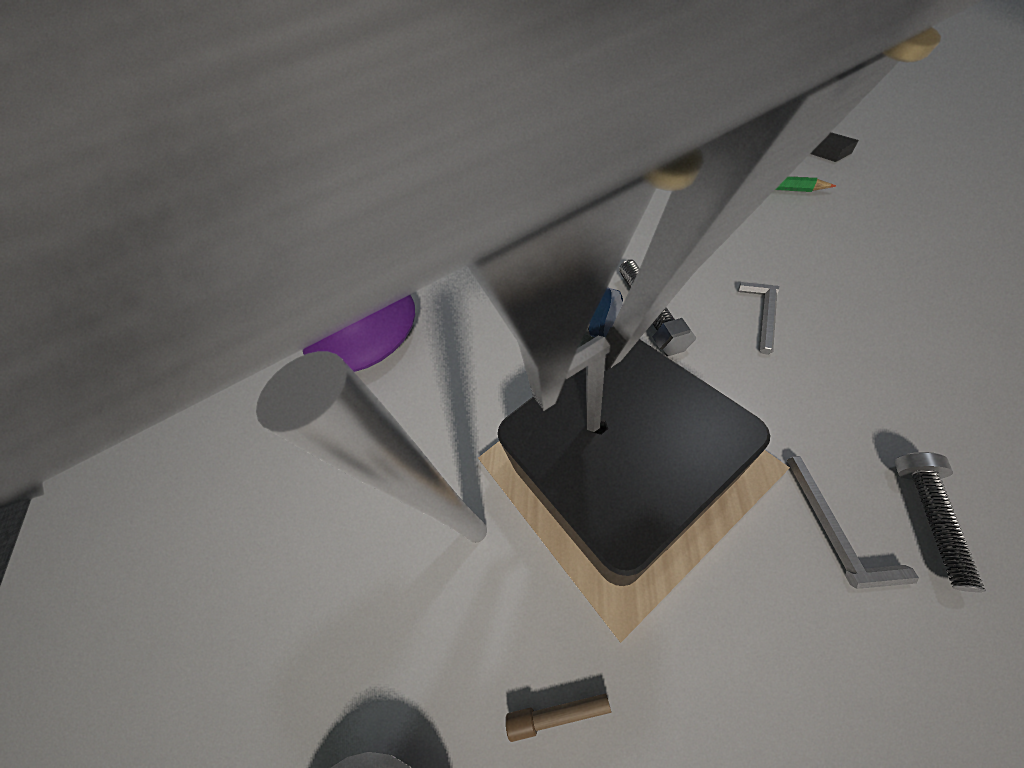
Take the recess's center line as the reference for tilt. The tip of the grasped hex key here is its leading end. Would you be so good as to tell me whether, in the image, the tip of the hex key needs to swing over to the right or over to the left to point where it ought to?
It needs to swing 2° over to the right.

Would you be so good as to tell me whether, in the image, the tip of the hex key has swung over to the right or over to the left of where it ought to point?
It has swung 2° over to the left.

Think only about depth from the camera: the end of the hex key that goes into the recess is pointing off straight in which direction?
Toward the camera

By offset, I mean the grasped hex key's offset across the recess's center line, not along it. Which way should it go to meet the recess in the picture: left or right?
Right

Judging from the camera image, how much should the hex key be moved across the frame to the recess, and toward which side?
3 mm toward the right

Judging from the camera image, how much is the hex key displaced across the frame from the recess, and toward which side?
3 mm toward the left
